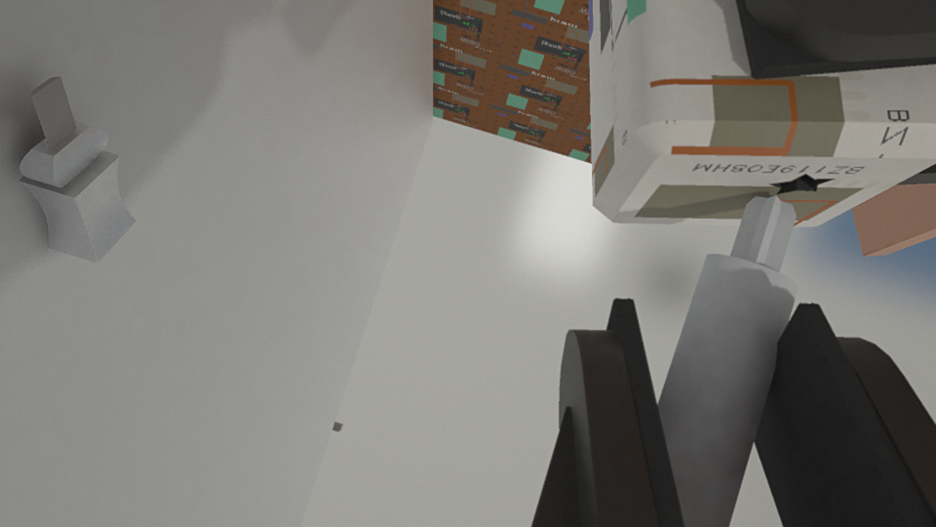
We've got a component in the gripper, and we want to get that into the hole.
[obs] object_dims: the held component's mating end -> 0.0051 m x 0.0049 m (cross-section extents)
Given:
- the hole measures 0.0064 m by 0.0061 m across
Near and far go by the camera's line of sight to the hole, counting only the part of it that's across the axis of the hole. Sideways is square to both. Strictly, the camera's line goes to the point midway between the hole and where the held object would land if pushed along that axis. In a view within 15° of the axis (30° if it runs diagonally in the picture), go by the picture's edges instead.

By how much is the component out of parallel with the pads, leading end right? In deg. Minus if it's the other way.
+20

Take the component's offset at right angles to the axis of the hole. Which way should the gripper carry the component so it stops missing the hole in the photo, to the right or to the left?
It should carry it to the right.

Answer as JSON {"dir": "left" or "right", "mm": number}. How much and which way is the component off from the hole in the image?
{"dir": "left", "mm": 2.8}

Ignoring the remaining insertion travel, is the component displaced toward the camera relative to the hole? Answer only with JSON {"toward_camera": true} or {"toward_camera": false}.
{"toward_camera": false}

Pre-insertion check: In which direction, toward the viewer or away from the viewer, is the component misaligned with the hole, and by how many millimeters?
Away from the viewer, 2.5 mm
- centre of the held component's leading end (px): (772, 202)
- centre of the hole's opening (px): (800, 184)
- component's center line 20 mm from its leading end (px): (721, 370)

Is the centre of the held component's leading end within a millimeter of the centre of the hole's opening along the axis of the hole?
yes
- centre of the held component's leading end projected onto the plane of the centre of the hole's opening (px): (772, 195)
